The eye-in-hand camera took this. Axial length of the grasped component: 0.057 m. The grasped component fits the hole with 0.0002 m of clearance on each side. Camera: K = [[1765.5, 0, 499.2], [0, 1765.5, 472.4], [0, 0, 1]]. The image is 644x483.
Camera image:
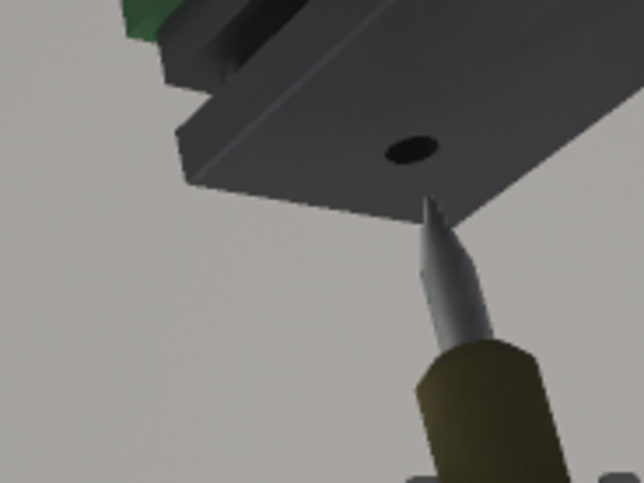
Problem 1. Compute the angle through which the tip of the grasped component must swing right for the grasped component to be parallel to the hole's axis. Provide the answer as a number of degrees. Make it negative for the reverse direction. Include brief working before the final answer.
Tip at (427, 197)
20 mm back along its center line: (482, 398)
If it were straight, that would be at (477, 399)
The difference has a component of 5.2 px right
At about 11.41 px/mm, that's 5.2 / 11.41 = 0.5 mm
Its back end leans asin(0.5 / 20) = 1° that way, so its tip points left
Final answer: 1
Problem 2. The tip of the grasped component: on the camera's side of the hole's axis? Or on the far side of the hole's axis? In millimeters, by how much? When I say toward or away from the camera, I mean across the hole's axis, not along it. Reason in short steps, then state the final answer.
Tip at (427, 197), hole at (412, 150)
Gap along the axis ≈ 9.1 mm
Pushed straight in, it lands at (406, 110)
Its miss has a component of 40.0 px towards the camera
Scale that way ≈ 5.11 px/mm
Offset = 40.0 / 5.11 = 7.8 mm
Final answer: 7.8 mm to the camera's side
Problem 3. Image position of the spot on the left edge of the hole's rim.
(385, 156)
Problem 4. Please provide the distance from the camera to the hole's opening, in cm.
17.4 cm
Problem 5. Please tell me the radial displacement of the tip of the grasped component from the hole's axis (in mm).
7.8
